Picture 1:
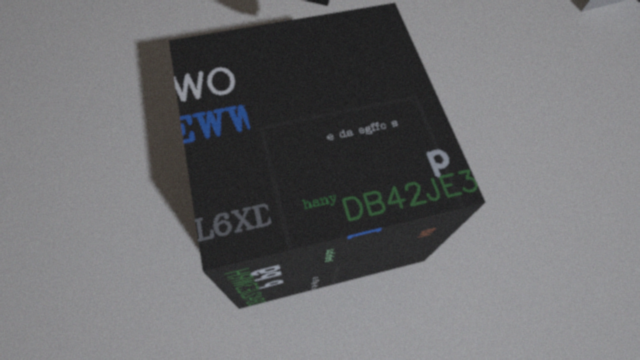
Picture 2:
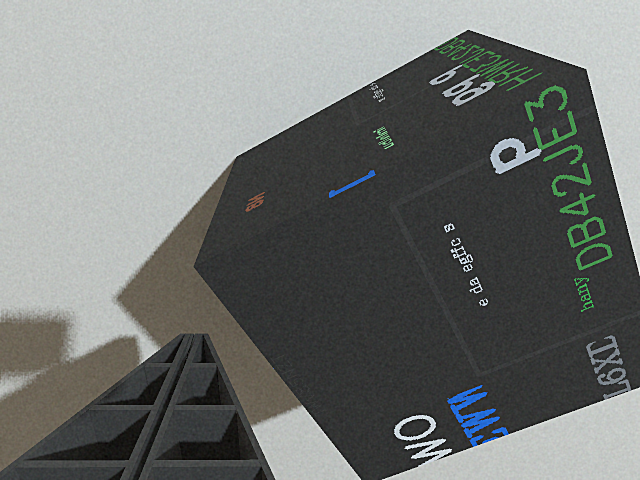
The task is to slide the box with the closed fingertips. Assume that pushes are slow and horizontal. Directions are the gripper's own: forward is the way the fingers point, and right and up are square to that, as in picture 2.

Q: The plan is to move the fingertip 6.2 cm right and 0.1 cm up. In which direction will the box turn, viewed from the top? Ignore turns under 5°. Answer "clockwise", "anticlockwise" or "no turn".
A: anticlockwise

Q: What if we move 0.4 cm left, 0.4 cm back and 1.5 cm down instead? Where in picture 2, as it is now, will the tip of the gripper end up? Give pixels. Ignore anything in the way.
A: (184, 395)

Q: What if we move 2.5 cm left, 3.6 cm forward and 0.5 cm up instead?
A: (147, 273)

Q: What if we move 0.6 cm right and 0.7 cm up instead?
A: (215, 334)

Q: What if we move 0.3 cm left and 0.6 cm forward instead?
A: (190, 337)
